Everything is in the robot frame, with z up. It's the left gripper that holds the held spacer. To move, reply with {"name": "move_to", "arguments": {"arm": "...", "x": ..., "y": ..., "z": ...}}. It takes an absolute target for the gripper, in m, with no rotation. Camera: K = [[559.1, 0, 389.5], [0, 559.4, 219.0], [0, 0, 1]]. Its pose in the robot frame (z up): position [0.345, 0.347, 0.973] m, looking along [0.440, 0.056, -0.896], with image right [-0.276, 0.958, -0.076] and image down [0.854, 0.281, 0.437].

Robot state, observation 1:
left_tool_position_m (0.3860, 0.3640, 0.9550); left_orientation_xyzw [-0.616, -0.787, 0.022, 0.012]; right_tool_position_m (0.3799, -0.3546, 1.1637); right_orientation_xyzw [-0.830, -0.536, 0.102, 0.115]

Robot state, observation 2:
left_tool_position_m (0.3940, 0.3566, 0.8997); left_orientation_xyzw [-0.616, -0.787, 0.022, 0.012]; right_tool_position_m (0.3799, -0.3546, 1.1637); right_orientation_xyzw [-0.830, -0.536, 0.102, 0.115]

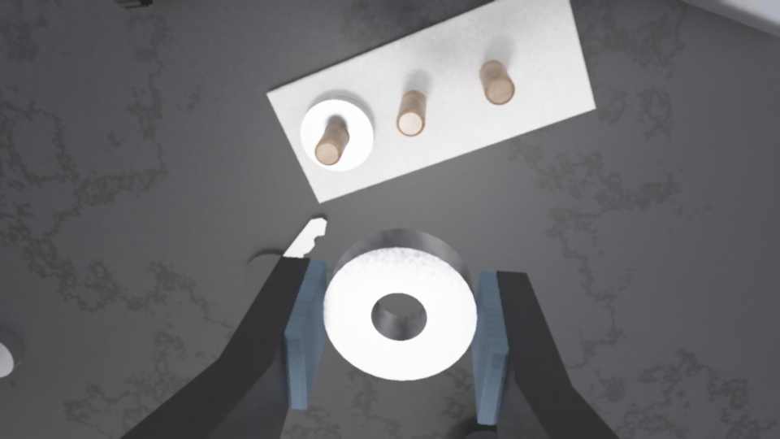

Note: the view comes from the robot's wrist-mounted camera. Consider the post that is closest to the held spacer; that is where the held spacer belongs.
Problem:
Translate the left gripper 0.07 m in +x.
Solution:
{"name": "move_to", "arguments": {"arm": "left", "x": 0.4640, "y": 0.3566, "z": 0.8997}}

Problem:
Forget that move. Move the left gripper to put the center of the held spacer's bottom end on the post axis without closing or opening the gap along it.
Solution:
{"name": "move_to", "arguments": {"arm": "left", "x": 0.3887, "y": 0.3530, "z": 0.8997}}
